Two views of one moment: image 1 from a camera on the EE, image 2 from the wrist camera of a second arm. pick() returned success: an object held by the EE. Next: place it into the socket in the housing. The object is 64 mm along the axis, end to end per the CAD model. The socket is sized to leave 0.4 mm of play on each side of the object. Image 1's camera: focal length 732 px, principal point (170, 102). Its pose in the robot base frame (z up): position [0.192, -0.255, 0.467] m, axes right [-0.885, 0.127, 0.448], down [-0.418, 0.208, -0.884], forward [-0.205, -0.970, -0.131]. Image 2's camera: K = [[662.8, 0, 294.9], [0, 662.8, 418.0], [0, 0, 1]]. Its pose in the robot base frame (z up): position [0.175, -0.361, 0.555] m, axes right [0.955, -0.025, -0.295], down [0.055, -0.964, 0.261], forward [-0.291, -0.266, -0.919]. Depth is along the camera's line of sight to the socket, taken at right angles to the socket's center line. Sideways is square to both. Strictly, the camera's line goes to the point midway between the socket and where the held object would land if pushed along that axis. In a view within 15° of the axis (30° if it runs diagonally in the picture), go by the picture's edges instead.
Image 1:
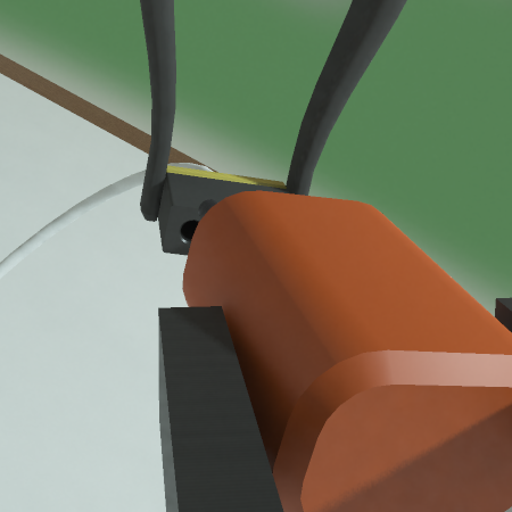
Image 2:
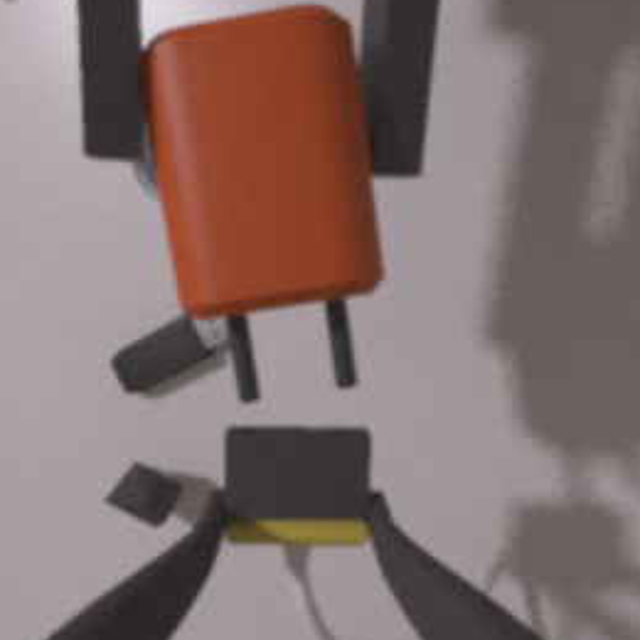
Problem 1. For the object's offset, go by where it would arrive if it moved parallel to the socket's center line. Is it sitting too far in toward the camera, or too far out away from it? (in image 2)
Too far in toward the camera
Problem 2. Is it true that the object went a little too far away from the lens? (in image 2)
No
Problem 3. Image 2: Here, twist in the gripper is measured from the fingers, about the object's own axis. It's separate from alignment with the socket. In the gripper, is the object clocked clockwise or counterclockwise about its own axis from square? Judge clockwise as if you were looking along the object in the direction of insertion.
Clockwise
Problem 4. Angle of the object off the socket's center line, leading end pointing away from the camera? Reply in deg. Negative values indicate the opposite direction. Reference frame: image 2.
0
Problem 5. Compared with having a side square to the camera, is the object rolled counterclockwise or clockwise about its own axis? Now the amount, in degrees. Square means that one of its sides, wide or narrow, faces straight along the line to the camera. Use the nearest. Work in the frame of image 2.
3° clockwise
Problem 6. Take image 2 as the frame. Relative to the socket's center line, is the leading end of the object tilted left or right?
Right
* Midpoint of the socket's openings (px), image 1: (235, 237)
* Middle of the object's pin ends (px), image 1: (252, 212)
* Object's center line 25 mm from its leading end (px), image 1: (302, 280)
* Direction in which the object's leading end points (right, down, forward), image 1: [-0.23, -0.32, 0.92]
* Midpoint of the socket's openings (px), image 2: (297, 431)
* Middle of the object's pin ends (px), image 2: (298, 394)
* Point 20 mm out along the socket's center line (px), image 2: (298, 336)
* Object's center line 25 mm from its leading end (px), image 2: (278, 264)
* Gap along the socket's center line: 9.2 mm
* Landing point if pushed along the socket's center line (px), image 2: (298, 441)
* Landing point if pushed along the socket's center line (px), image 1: (244, 193)
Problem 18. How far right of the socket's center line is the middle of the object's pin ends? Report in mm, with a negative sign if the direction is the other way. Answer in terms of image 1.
5.2
